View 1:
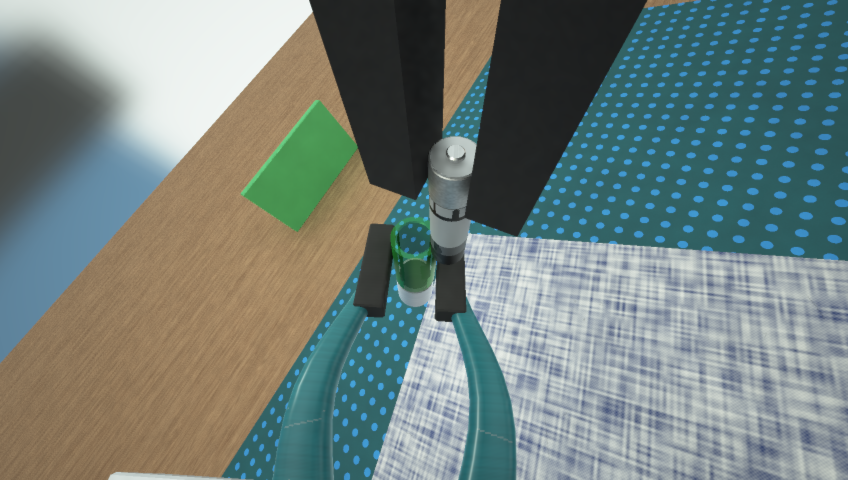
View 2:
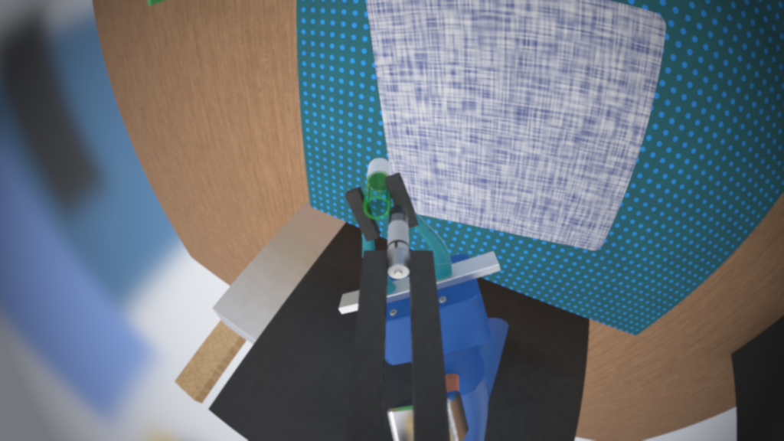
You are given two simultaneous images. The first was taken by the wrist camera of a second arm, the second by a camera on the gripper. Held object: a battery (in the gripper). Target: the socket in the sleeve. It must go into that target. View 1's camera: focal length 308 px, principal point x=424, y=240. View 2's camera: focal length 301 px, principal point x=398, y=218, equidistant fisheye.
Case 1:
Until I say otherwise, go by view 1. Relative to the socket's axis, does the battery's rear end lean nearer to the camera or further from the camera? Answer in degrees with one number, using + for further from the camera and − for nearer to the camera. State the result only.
-4

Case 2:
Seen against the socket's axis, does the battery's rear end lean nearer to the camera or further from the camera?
Nearer

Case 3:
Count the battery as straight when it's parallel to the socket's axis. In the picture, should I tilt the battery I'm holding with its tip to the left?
Yes

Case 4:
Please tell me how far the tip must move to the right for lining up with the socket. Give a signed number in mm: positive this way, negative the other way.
-11

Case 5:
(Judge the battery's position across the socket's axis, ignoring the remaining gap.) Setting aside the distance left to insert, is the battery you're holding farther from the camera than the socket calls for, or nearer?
Nearer

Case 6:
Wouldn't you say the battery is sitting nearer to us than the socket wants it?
Yes

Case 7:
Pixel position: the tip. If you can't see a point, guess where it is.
x=447, y=249

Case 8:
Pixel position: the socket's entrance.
x=414, y=237

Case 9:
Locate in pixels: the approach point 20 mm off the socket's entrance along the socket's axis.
x=414, y=201

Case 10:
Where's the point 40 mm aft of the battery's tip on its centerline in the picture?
x=454, y=169

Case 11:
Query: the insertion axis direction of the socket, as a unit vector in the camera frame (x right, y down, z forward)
[-0.02, 0.48, 0.88]

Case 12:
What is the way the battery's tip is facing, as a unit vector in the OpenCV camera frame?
[0.04, 0.42, 0.91]

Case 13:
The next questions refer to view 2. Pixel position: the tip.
x=398, y=211

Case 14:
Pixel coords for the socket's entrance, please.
x=377, y=208

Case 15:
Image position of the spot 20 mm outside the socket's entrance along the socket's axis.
x=376, y=229

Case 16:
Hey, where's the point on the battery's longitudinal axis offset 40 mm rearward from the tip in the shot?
x=398, y=265

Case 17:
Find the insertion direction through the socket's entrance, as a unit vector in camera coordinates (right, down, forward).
[-0.03, -0.58, 0.82]

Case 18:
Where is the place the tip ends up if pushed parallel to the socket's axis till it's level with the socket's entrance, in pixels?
x=398, y=209

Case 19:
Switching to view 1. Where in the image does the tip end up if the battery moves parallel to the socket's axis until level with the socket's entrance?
x=446, y=253

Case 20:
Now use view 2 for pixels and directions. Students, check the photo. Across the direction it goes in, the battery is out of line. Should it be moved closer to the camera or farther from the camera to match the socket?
Closer
